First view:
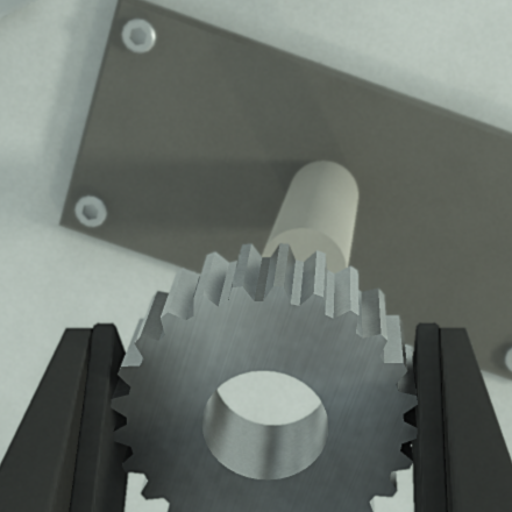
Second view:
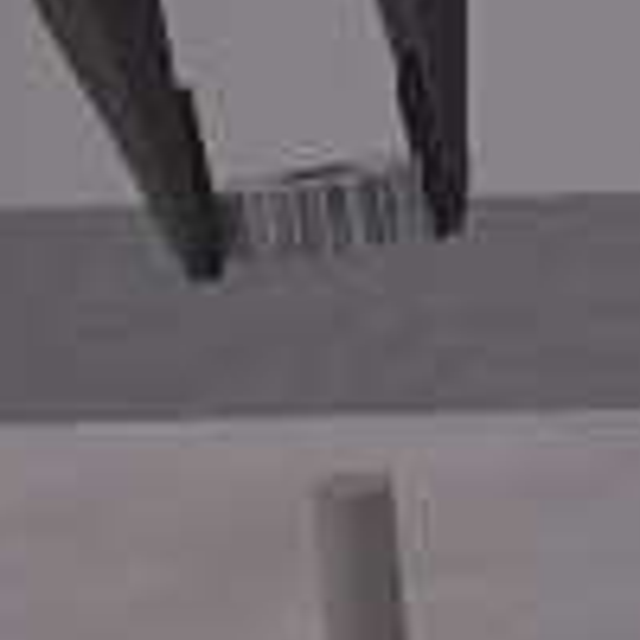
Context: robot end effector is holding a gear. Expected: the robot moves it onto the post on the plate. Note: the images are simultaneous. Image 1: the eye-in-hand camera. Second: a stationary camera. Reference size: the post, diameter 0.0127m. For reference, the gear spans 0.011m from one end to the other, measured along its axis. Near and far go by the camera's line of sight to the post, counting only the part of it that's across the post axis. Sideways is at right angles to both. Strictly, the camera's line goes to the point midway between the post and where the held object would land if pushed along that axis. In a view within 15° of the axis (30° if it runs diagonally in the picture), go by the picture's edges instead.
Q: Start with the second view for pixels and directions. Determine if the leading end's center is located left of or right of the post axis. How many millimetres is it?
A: right, 0.2 mm
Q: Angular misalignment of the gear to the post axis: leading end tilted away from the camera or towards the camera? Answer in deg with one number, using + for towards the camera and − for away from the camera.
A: +5
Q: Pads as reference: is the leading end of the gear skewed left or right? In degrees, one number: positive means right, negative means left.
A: 0
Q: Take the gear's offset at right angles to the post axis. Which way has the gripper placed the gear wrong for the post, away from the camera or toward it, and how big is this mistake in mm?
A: Toward the camera, 0.7 mm.
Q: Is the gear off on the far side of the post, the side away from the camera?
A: No
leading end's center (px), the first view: x=272, y=374
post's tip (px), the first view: x=303, y=270
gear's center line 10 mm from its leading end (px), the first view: x=266, y=421
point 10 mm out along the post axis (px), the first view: x=297, y=292
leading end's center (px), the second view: x=329, y=242
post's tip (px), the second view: x=351, y=484
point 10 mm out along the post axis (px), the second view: x=345, y=425
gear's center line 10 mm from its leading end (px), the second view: x=319, y=180
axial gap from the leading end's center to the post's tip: 40.4 mm
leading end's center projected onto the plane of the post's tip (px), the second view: x=352, y=485
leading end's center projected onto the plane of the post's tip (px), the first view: x=302, y=265
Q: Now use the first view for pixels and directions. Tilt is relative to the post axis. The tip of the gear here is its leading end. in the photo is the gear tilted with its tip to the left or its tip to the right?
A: left
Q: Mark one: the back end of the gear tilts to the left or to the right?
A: right
